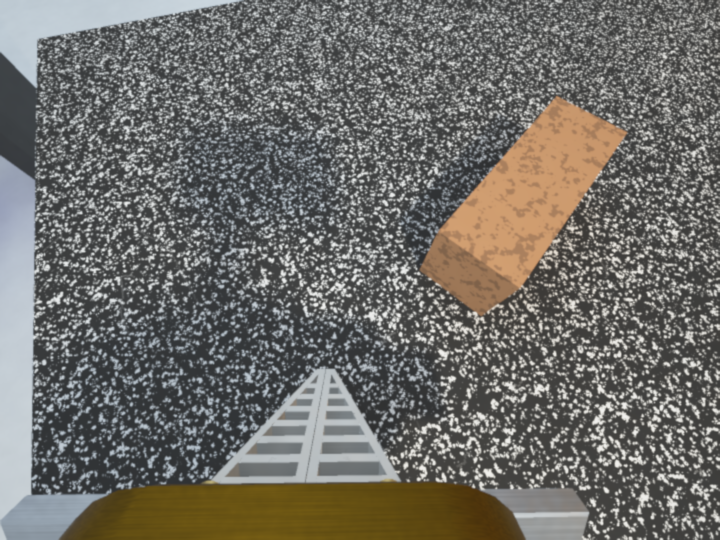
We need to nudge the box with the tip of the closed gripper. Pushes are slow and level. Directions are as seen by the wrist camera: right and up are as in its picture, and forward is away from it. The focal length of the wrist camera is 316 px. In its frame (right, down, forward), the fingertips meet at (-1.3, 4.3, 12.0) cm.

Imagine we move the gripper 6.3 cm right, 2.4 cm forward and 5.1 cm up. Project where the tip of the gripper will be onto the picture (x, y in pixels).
(470, 252)

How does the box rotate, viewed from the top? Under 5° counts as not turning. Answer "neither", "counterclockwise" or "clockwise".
neither

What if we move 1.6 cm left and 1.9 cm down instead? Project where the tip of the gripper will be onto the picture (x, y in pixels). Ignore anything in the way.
(284, 430)
